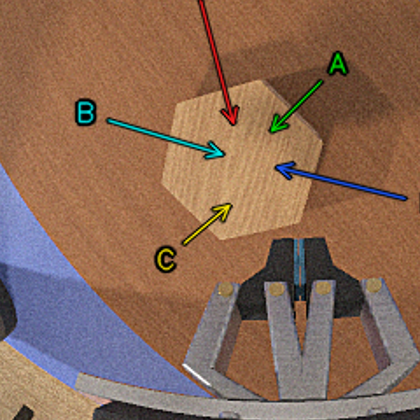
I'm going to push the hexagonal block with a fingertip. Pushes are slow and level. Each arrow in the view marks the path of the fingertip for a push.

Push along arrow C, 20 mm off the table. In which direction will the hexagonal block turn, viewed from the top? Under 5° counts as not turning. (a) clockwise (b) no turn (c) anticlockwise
c
